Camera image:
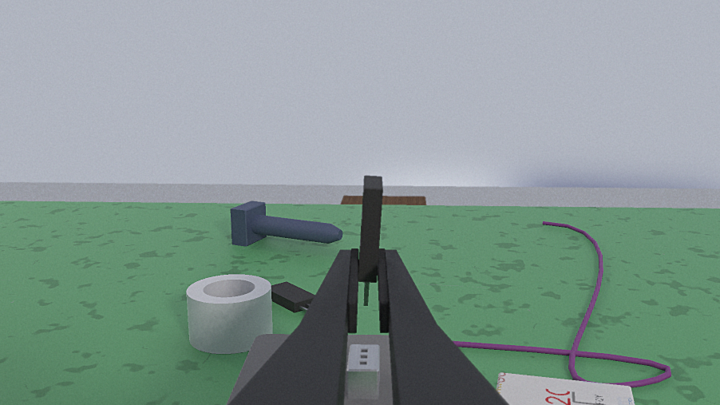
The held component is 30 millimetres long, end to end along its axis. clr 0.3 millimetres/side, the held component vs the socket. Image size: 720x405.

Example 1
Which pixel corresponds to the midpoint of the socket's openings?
(363, 356)
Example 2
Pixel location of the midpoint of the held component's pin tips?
(365, 299)
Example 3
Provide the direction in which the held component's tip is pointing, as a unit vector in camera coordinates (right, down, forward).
[-0.06, 0.96, 0.28]
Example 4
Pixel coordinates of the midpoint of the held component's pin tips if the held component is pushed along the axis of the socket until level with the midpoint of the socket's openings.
(366, 355)
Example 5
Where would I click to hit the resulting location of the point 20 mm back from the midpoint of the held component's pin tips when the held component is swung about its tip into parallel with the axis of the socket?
(365, 221)
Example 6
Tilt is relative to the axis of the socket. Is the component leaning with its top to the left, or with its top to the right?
Top to the right
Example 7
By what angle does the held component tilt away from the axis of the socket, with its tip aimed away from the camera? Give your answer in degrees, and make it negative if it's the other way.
3
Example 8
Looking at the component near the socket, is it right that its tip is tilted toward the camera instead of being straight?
No
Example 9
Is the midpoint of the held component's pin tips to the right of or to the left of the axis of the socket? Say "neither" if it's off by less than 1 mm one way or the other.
neither
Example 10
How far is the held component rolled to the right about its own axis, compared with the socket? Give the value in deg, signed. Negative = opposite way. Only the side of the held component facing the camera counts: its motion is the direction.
2
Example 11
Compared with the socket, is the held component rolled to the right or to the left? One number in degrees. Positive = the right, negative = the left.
2
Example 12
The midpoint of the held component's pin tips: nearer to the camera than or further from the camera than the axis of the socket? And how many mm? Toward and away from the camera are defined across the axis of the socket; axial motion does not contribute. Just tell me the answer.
0.5 mm further
